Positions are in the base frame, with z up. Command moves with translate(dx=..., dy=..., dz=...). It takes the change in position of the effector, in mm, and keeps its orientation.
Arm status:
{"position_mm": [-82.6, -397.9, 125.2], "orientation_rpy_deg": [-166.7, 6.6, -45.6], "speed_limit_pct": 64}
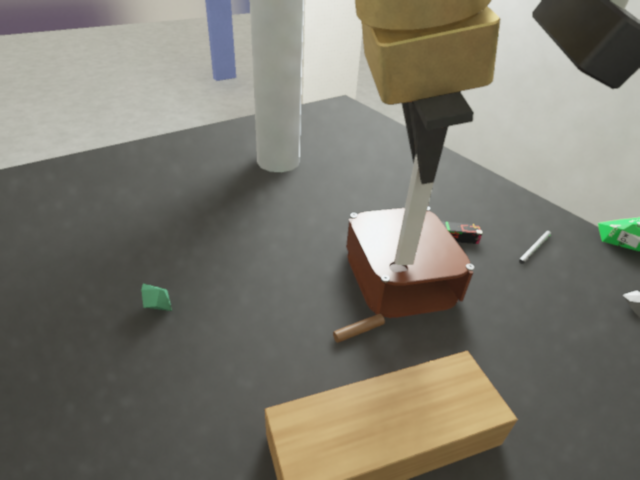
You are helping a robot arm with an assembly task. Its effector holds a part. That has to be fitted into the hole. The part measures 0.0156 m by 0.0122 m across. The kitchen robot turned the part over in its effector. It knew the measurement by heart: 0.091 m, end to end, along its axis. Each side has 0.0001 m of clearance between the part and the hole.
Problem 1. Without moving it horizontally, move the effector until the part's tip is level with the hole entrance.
translate(dx=0.0, dy=0.0, dz=-5.8)
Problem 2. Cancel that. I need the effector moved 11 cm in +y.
translate(dx=0.0, dy=110.0, dz=0.0)
